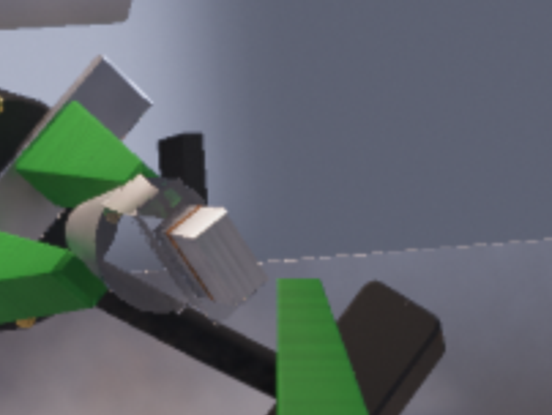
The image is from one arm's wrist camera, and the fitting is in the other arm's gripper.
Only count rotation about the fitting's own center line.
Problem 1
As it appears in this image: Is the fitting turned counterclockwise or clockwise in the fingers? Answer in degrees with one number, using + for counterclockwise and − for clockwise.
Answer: -13
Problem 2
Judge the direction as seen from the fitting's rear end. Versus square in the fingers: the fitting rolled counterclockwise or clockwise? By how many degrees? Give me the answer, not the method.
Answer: 13° counterclockwise
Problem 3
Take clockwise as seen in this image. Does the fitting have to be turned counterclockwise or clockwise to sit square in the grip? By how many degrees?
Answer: 13° counterclockwise
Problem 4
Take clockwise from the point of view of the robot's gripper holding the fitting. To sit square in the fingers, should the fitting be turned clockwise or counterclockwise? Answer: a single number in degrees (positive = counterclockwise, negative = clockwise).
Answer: -13
